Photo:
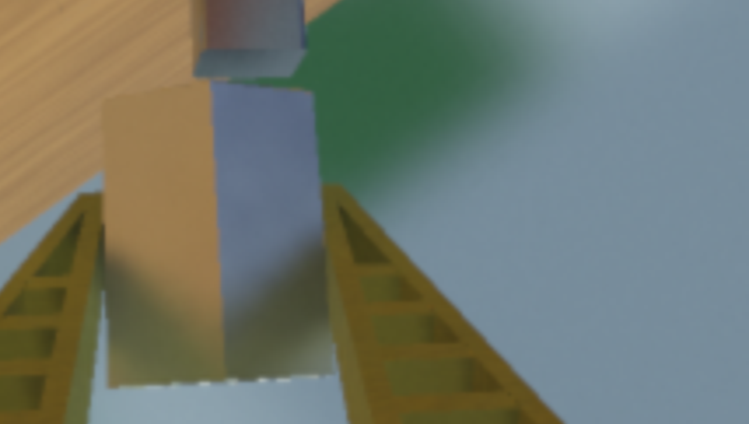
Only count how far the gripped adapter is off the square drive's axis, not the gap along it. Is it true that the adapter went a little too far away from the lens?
Yes

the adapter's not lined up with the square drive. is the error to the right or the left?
to the left

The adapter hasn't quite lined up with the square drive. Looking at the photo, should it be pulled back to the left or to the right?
It should be pulled back to the right.

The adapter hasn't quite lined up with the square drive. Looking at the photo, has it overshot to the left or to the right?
It has overshot to the left.
